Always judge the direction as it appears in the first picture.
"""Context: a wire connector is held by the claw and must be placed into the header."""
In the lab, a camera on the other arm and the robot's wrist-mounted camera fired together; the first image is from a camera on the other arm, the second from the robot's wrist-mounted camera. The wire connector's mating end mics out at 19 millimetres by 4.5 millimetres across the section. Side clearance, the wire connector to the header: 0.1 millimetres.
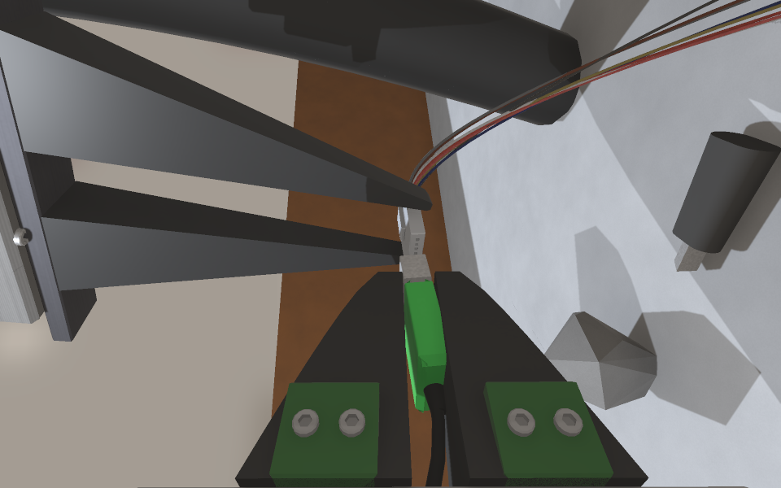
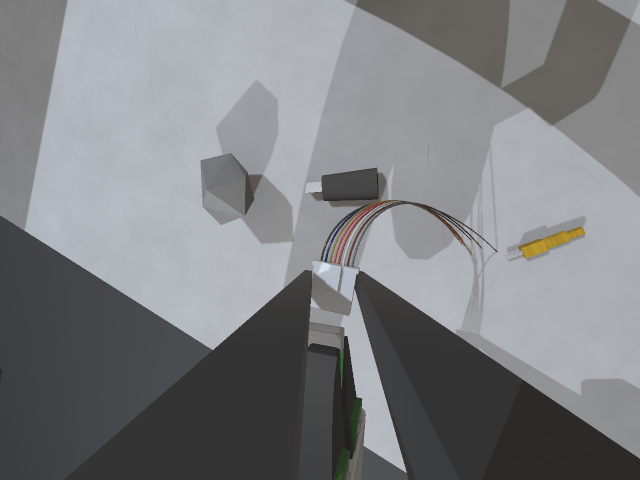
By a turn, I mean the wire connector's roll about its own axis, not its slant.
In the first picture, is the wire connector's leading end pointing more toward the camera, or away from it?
toward

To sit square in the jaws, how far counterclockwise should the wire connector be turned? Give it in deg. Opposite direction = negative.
-14
